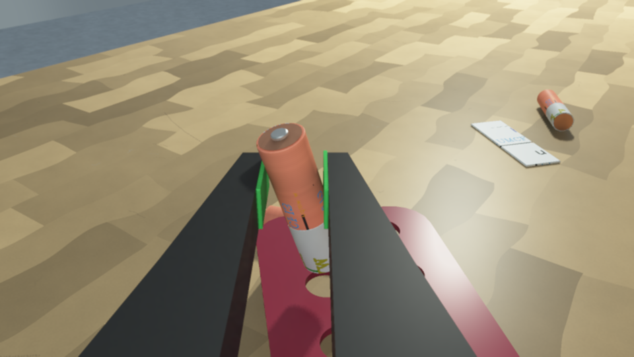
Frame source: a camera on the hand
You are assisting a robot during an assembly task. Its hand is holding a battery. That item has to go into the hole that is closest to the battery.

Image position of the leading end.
(323,257)
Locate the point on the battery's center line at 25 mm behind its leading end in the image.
(304,202)
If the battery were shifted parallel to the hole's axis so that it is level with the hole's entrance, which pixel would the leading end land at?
(323,282)
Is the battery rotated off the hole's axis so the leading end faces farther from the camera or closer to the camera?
Farther
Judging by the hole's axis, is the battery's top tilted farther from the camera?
No
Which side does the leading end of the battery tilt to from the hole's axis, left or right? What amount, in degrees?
14° right
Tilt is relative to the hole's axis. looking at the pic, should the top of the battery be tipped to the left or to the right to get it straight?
right
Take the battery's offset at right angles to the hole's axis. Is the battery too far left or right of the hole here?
left
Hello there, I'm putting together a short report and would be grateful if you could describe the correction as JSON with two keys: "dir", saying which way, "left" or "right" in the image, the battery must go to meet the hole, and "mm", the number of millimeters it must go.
{"dir": "right", "mm": 0.9}
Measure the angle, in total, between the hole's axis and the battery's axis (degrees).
17
